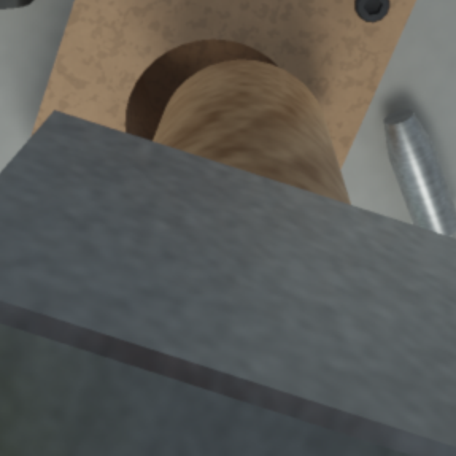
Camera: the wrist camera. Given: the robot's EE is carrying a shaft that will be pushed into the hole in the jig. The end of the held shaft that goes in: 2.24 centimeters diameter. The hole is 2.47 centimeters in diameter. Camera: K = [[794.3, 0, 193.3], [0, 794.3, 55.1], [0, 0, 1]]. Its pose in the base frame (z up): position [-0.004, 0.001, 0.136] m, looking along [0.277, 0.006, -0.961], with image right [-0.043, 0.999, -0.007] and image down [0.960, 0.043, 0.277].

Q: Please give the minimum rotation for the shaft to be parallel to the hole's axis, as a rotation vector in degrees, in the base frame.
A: [-4, 4, 0]

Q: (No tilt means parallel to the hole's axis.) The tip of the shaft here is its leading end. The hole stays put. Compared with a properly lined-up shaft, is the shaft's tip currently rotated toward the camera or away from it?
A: The tip is rotated 4.0° away from the camera.

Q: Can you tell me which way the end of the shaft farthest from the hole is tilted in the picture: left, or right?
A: Left

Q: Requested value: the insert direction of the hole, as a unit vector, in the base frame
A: [0.00, 0.00, -1.00]

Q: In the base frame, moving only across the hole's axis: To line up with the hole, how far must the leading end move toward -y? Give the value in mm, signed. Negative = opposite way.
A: +3.8

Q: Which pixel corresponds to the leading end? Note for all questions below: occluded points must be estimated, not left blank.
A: (243, 142)

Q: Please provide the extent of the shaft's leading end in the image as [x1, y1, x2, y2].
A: [159, 60, 328, 221]

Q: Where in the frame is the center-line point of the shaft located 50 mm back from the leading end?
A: (235, 369)

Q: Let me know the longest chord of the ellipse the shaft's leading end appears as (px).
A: 169 px

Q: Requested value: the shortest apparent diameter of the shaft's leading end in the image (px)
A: 160 px

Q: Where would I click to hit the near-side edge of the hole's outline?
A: (204, 39)

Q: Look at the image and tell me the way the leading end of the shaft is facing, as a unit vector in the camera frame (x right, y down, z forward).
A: [0.07, -0.21, 0.97]

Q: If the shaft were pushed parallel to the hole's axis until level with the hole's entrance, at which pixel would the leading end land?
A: (240, 123)
